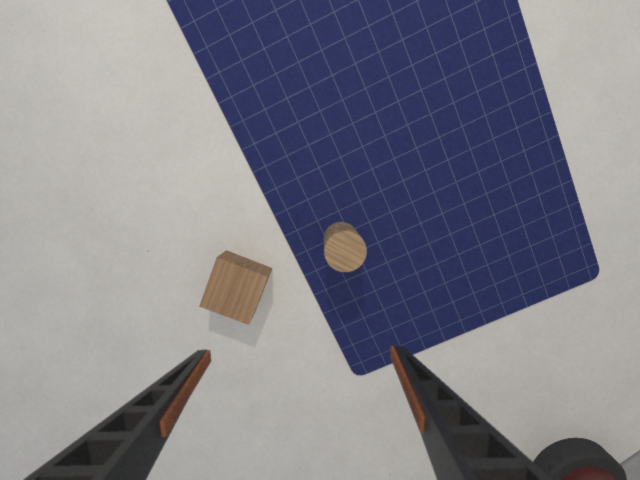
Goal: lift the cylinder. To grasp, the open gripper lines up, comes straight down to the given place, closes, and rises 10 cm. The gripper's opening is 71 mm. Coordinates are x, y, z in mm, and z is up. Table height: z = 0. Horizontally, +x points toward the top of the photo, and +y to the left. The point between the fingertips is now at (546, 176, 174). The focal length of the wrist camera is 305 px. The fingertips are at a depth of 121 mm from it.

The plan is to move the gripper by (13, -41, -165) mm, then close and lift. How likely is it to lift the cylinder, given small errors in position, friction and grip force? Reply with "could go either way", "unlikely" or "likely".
likely

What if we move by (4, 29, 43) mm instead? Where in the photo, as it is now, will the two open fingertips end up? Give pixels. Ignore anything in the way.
(39, 435) and (315, 430)
